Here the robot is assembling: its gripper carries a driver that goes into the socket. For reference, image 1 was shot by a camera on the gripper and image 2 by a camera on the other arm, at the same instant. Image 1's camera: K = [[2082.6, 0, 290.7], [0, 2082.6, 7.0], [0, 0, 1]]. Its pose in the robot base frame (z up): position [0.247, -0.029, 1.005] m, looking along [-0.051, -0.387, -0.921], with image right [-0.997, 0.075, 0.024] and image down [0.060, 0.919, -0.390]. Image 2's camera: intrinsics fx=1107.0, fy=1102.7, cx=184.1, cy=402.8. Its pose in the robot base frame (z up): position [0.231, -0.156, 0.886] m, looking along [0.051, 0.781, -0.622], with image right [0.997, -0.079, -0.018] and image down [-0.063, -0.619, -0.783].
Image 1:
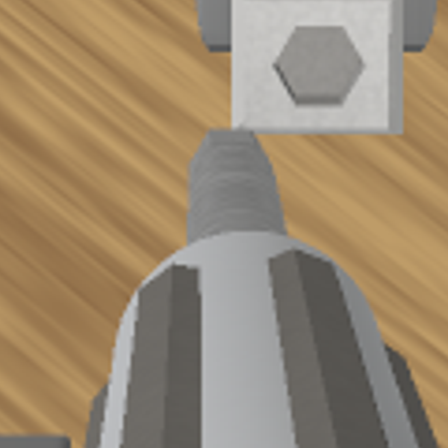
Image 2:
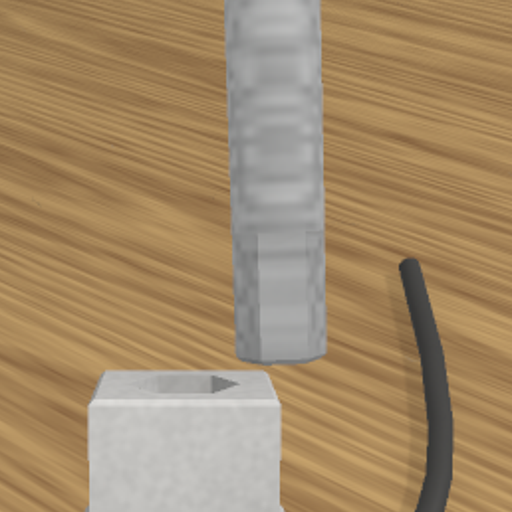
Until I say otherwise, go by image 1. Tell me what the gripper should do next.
Tilt the driver's tail end 2 deg left, pivoting on its tip. Shift the driver 0.008 m right and 0.008 m up in the image. Then guide it straight in.
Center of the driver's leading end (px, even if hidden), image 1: [230, 163]
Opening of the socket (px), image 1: [319, 65]
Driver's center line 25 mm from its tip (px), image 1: [235, 220]
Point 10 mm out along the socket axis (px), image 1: [321, 77]
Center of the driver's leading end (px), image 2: [281, 360]
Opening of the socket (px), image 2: [184, 383]
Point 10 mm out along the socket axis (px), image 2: [184, 242]
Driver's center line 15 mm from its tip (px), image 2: [276, 165]
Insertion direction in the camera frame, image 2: [0.00, 0.98, 0.20]
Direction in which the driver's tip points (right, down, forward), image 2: [0.04, 0.98, 0.17]
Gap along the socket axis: 0.000 m
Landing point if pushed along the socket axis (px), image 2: [281, 363]
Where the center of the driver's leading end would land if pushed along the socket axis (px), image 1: [230, 162]

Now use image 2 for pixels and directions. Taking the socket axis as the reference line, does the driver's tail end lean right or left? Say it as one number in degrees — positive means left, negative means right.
2

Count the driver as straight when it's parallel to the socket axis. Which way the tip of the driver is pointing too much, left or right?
It points too much to the right.
